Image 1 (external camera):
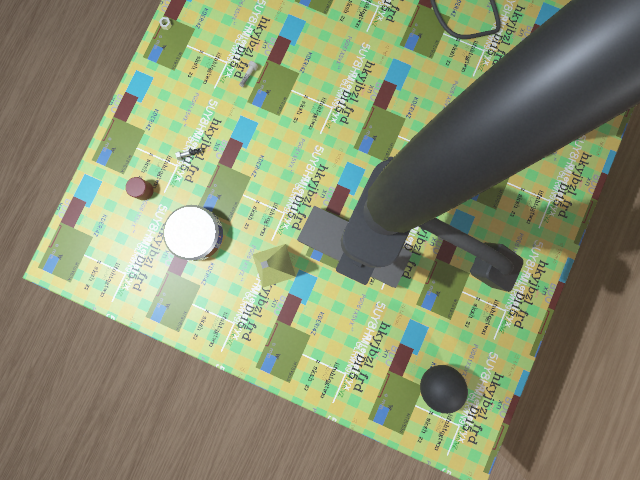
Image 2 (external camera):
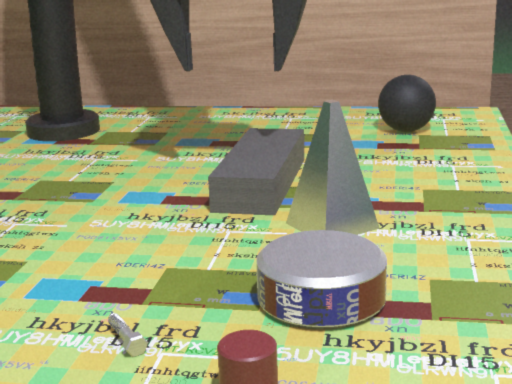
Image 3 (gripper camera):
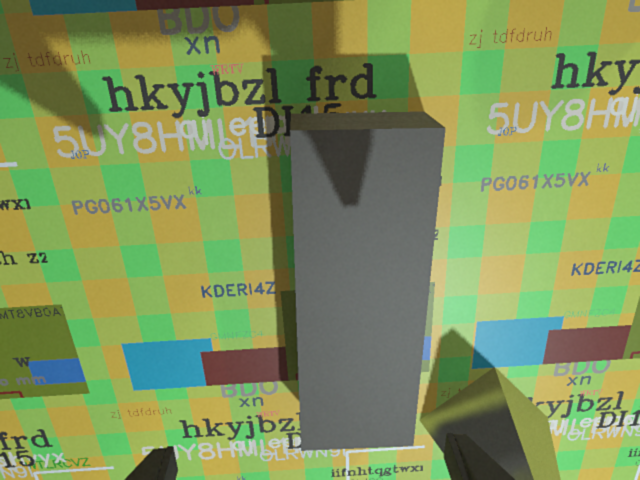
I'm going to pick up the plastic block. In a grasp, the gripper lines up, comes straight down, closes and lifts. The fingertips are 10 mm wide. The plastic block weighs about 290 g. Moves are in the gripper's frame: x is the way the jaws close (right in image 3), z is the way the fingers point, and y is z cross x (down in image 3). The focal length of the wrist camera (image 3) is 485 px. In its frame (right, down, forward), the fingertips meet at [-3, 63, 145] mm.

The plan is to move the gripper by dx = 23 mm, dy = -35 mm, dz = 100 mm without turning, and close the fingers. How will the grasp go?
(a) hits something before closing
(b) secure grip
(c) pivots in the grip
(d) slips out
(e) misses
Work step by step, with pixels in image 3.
Open fingertips: [265, 217] and [439, 211]
Their height above the table: 10 mm
Way in: clear.
The fingers overlap it by 24 mm from their tips.
Width at the pads: 57 mm
Once gripped, the pads press on it head-on.
Weight: about 290 g
Center of mass: [357, 294], 39 mm horizontally from the middle of where it's gripped
The pads can hold that.
Answer: b

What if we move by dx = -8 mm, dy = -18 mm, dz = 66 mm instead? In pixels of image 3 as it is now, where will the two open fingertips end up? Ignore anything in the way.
[187, 289] and [384, 282]

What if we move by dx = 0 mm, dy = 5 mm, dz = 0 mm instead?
[178, 468] and [442, 455]

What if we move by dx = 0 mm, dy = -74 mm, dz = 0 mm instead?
[131, 229] and [473, 218]

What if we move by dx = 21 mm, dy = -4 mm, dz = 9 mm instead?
[250, 419] and [503, 407]
